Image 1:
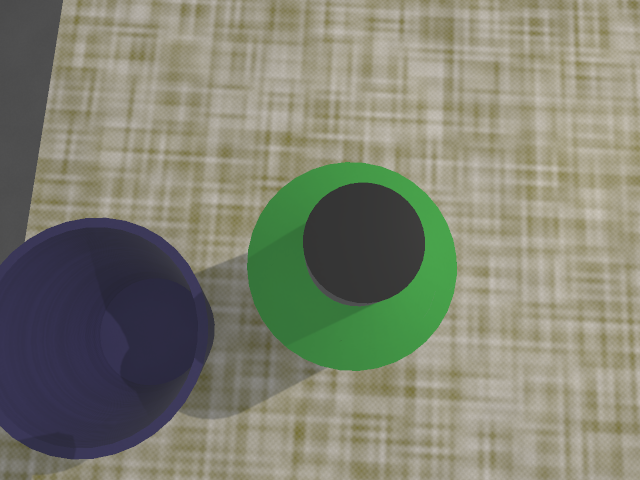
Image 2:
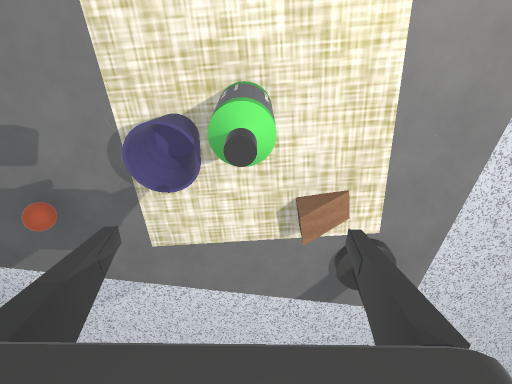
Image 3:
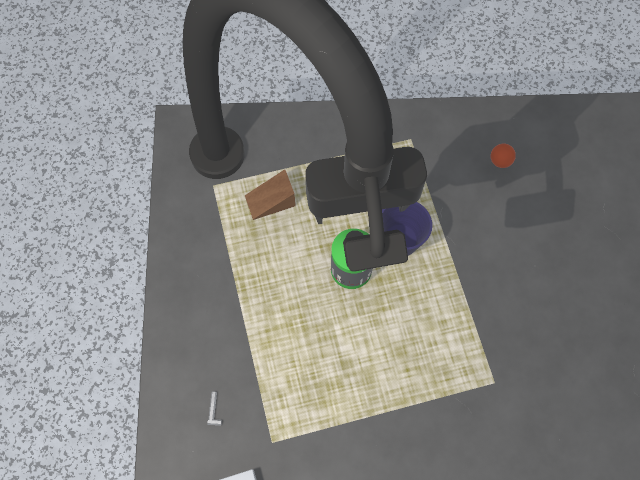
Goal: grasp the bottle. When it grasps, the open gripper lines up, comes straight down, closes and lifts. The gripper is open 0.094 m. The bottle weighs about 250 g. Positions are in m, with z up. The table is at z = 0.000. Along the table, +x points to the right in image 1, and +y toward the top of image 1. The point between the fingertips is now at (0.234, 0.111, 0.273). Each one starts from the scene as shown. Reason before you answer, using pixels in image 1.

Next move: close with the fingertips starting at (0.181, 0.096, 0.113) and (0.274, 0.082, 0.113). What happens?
Open fingertips: (184, 237) and (533, 288)
Their height above the table: 0.113 m
Way in: clear.
The fingers overlap it by 0.020 m from their tips.
Width at the pads: 0.027 m
Once gripped, the pads press on it head-on.
Weight: about 250 g
Center of mass: (345, 275), 0.002 m horizontally from the middle of where it's gripped
The pads can hold that.
Answer: It's held firmly, and lifts cleanly.

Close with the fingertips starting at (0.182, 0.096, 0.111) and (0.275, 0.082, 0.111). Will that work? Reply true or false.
Open fingertips: (188, 239) and (532, 289)
Their height above the table: 0.111 m
Way in: clear.
The fingers overlap it by 0.022 m from their tips.
Width at the pads: 0.028 m
Once gripped, the pads press on it head-on.
Weight: about 250 g
Center of mass: (345, 275), 0.002 m horizontally from the middle of where it's gripped
The pads can hold that.
Answer: true

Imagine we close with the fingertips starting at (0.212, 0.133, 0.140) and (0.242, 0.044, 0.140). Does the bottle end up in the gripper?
Open fingertips: (297, 57) and (447, 475)
Their height above the table: 0.140 m
Way in: clear.
Between the pads: nothing. They close 0.008 m short of it.
Answer: No.

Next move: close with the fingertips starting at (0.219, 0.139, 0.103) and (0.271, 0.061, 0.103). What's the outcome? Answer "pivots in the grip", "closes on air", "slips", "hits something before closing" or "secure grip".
Open fingertips: (325, 102) and (514, 367)
Their height above the table: 0.103 m
Way in: clear.
The fingers overlap it by 0.007 m from their tips.
They meet a corner or a slope.
That's too steep for friction to hold.
Answer: slips

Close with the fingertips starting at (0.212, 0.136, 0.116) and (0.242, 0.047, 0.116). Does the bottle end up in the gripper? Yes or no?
Open fingertips: (301, 92) and (421, 430)
Their height above the table: 0.116 m
Way in: clear.
The fingers overlap it by 0.017 m from their tips.
Width at the pads: 0.027 m
Once gripped, the pads press on it head-on.
Weight: about 250 g
Center of mass: (345, 275), 0.001 m horizontally from the middle of where it's gripped
The pads can hold that.
Answer: Yes

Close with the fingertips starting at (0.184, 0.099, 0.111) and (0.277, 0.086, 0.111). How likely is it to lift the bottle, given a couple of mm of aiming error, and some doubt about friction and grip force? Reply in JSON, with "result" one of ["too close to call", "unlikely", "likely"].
Open fingertips: (197, 226) and (540, 276)
Their height above the table: 0.111 m
Way in: clear.
The fingers overlap it by 0.021 m from their tips.
Width at the pads: 0.027 m
Once gripped, the pads press on it head-on.
Weight: about 250 g
Center of mass: (345, 275), 0.001 m horizontally from the middle of where it's gripped
The pads can hold that.
Answer: {"result": "likely"}

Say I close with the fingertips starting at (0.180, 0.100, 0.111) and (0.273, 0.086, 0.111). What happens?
Open fingertips: (183, 224) and (526, 274)
Their height above the table: 0.111 m
Way in: clear.
The fingers overlap it by 0.021 m from their tips.
Width at the pads: 0.028 m
Once gripped, the pads press on it head-on.
Weight: about 250 g
Center of mass: (345, 275), 0.001 m horizontally from the middle of where it's gripped
The pads can hold that.
Answer: It's held firmly, and lifts cleanly.

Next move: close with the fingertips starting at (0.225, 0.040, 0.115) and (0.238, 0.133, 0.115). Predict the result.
Open fingertips: (352, 458) and (393, 104)
Their height above the table: 0.115 m
Way in: clear.
The fingers overlap it by 0.018 m from their tips.
Width at the pads: 0.028 m
Once gripped, the pads press on it about 5° from head-on.
Weight: about 250 g
Center of mass: (345, 275), 0.005 m horizontally from the middle of where it's gripped
The pads can hold that.
Answer: It's held firmly, and lifts cleanly.
